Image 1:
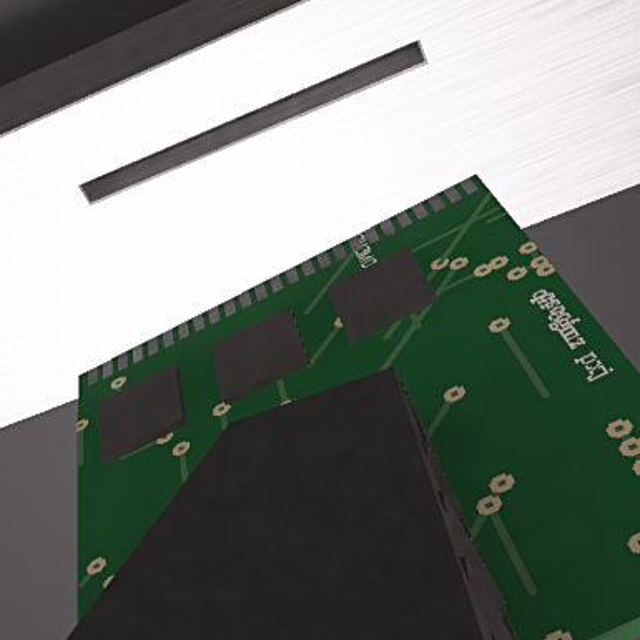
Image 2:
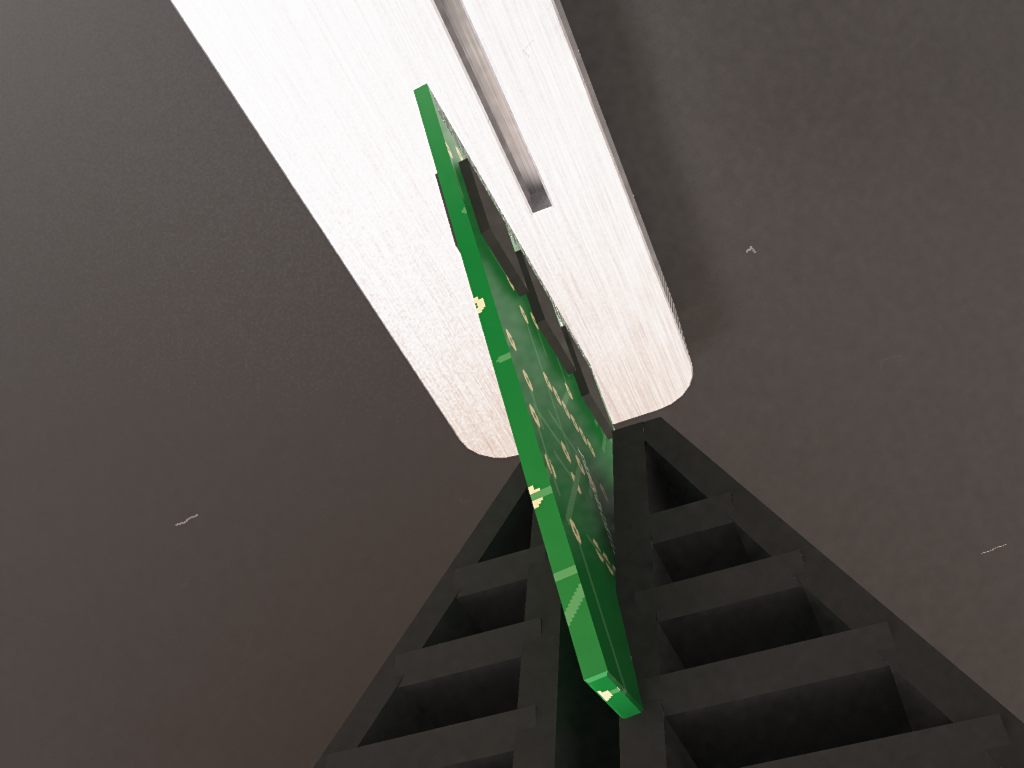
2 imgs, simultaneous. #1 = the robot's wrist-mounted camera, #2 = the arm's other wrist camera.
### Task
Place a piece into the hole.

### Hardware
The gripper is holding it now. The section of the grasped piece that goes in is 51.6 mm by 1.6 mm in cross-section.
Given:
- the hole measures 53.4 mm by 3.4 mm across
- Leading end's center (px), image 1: (274, 281)
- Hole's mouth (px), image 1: (247, 126)
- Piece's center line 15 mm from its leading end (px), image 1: (295, 345)
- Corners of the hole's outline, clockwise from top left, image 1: (80, 186), (417, 41), (425, 62), (91, 203)
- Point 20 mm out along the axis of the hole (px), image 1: (256, 197)
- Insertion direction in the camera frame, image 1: [-0.04, -0.61, 0.79]
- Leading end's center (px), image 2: (515, 247)
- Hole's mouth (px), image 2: (480, 75)
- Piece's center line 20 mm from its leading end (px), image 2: (556, 366)
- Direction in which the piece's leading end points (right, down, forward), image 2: [-0.22, -0.73, 0.64]
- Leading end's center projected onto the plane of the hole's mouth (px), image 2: (493, 80)
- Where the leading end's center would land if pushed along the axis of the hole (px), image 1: (253, 114)

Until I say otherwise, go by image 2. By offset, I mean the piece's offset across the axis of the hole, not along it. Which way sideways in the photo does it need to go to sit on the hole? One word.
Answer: left

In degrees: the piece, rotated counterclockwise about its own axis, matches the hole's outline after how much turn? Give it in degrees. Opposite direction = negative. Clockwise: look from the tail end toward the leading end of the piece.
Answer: -2

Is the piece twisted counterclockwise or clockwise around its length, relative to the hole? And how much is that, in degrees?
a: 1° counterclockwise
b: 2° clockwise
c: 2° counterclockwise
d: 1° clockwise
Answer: c

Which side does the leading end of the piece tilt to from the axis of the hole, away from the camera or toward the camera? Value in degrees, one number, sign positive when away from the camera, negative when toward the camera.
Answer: -5

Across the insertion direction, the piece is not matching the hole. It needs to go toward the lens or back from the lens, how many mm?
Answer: Toward the lens, 1.0 mm.

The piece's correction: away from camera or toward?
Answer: Toward the camera.

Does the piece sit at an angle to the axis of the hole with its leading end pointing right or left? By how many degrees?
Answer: 8° left

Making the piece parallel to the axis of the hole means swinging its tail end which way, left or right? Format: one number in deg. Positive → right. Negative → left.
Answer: -8

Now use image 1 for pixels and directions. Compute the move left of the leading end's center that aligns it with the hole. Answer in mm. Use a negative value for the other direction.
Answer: 1.0
